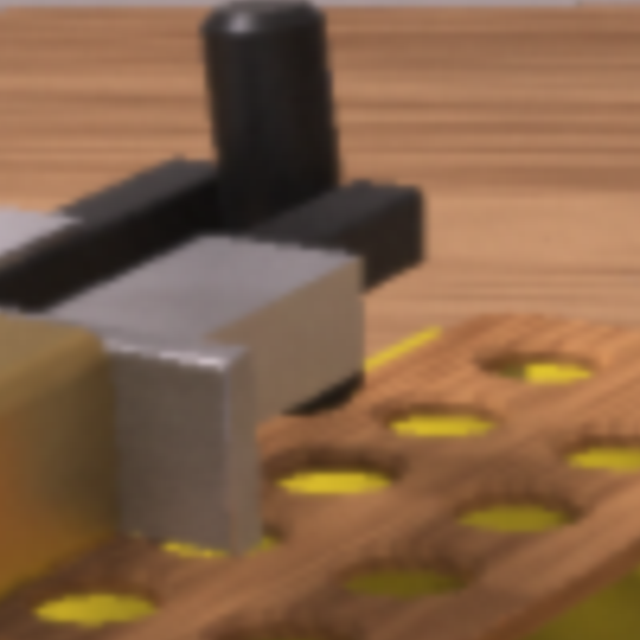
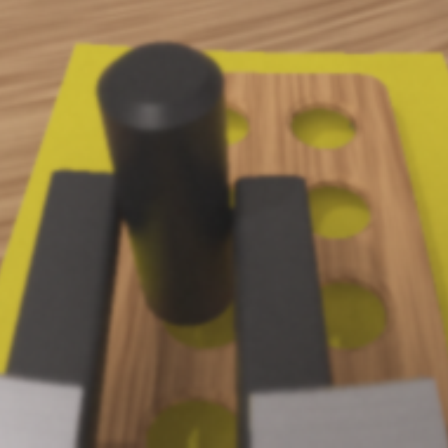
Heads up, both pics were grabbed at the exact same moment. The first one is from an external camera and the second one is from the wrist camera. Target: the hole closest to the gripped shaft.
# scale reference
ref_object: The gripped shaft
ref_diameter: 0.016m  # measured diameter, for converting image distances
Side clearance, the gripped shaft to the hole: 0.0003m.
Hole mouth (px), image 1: (334, 467)
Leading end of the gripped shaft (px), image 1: (304, 402)
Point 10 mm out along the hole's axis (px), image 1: (331, 394)
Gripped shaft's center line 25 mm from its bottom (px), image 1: (283, 216)
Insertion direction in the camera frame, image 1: [0.09, 0.97, 0.21]
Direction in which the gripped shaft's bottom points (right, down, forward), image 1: [0.14, 0.98, 0.15]
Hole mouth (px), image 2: (205, 308)
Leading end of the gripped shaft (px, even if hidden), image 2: (189, 293)
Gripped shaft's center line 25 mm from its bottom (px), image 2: (177, 211)
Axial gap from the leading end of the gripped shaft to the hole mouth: 9.1 mm
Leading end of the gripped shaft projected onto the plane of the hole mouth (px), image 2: (189, 316)
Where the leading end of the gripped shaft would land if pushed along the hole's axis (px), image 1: (307, 468)
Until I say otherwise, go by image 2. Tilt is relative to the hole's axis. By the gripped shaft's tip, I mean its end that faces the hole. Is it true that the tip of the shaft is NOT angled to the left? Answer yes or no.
yes
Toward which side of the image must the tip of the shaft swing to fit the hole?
Left
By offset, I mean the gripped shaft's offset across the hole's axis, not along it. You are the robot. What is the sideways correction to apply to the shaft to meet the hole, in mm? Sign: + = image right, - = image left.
+2.9 mm
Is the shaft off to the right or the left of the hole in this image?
The left
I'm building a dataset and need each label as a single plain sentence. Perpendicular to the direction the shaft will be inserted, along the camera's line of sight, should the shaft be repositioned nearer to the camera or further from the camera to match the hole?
It should be repositioned further from the camera.
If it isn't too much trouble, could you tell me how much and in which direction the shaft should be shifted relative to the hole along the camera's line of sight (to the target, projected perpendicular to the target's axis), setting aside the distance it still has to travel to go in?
2.0 mm away from the camera
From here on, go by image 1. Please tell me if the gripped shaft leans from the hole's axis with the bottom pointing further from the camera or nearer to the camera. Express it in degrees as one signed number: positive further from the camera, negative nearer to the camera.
-2
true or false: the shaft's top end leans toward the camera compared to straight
false
